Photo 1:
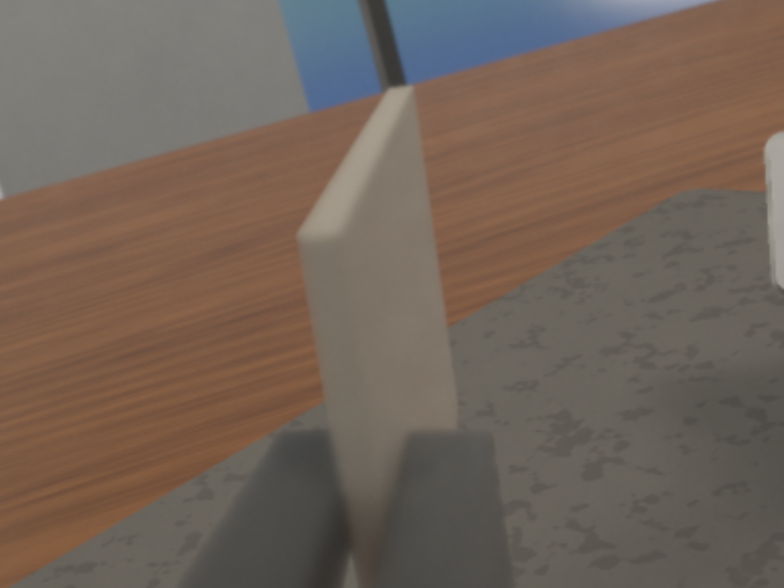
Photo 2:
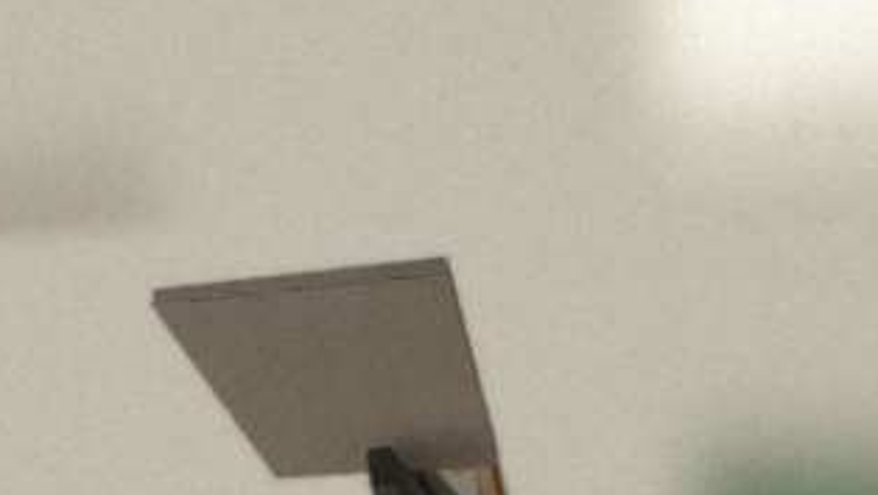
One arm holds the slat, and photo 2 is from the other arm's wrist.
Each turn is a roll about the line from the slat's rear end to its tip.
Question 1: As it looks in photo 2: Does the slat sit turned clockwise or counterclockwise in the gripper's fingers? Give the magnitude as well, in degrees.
Clockwise, 7°

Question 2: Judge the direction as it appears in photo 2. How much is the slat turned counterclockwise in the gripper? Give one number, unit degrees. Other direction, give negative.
-7

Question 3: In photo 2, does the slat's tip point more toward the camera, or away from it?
Toward

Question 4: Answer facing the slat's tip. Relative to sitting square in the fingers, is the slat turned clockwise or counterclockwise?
Clockwise

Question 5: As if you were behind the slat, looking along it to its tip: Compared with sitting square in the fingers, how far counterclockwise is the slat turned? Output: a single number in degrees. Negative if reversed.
7
